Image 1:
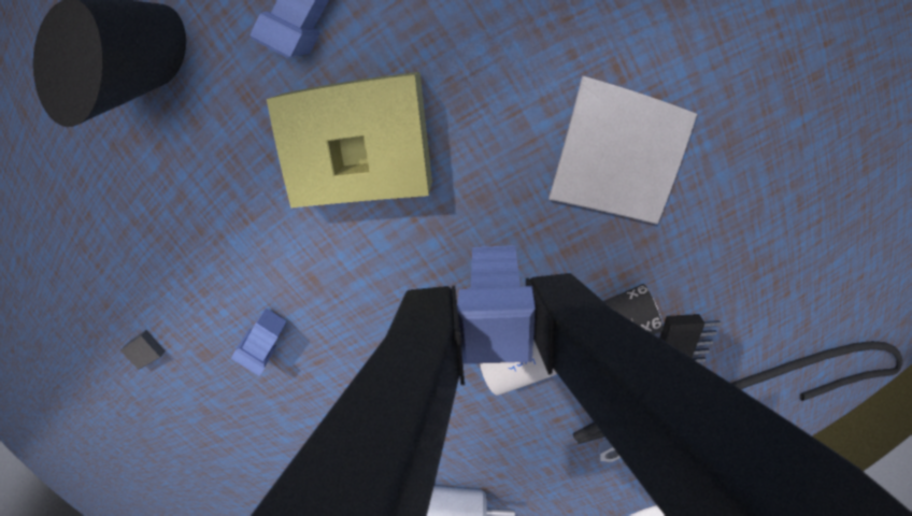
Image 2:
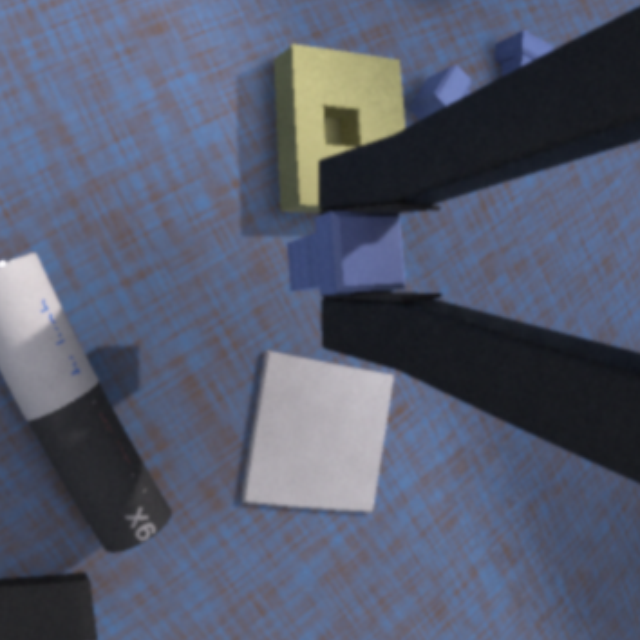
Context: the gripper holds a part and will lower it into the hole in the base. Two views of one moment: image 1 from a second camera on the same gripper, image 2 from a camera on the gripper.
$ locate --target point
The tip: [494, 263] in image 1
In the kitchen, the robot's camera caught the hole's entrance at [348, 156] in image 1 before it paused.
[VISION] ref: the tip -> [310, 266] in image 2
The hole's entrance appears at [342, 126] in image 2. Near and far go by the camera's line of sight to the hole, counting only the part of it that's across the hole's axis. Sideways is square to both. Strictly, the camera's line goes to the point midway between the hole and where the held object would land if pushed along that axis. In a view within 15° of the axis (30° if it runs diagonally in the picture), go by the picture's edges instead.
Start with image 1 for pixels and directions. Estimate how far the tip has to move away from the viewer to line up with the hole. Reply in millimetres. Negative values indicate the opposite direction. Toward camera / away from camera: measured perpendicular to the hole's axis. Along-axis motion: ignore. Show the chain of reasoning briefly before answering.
Image 1: tip at [494, 263], hole at [348, 156]
Image 2: tip at [310, 266], hole at [342, 126]
Let g be the gap along the axis, d the offset away from image 1's camera, and s the offset to the right in image 1
s ≈ 44.2 mm
In image 1 it looks -6.2 mm out along the axis: 0.39 g + 0.8 d - 0.45 s = -6.2
In image 2 it looks -19.5 mm out along the axis: 0.56 g - 0.51 d - 0.65 s = -19.5
Solving: g = 22.2 mm, d = 6.3 mm
Final answer: -6.3

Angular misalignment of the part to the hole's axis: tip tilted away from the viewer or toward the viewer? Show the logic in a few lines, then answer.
If it were straight, the part would be seen about 31° from end-on
It's seen about 34° from end-on
Its rear end leans 34 - 31 = 3° away from the viewer, so its tip points toward the viewer
Final answer: toward
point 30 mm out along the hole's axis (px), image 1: [309, 197]
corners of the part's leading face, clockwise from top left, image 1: [472, 246], [515, 245], [515, 279], [475, 281]
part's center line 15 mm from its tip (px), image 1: [495, 303]
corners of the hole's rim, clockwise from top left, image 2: [323, 105], [358, 108], [360, 146], [325, 144]
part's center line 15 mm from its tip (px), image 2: [342, 258]
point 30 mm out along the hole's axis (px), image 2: [408, 92]
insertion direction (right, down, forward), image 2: [-0.53, 0.11, 0.84]
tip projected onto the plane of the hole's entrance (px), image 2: [267, 274]
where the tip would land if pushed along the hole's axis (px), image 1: [491, 223]

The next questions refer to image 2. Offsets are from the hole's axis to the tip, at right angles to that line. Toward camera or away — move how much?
35.0 mm away from the camera.

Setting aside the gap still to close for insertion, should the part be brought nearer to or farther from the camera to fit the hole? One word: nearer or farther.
farther
